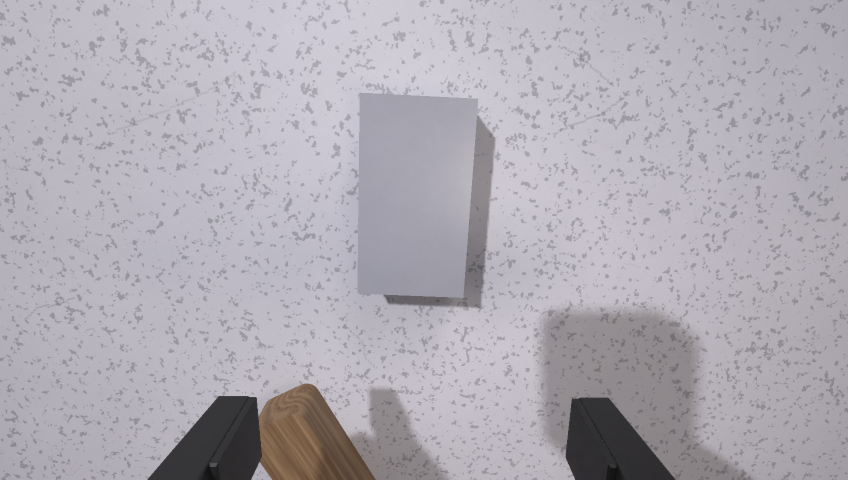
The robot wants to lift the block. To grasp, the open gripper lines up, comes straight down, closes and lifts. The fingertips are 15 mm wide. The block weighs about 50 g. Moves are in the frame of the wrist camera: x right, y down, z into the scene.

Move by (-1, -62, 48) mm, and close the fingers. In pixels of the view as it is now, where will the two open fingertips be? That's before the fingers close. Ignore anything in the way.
(311, 173) and (519, 176)

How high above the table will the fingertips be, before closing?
16 mm

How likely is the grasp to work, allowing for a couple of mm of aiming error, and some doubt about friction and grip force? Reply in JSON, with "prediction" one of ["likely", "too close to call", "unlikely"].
{"prediction": "likely"}
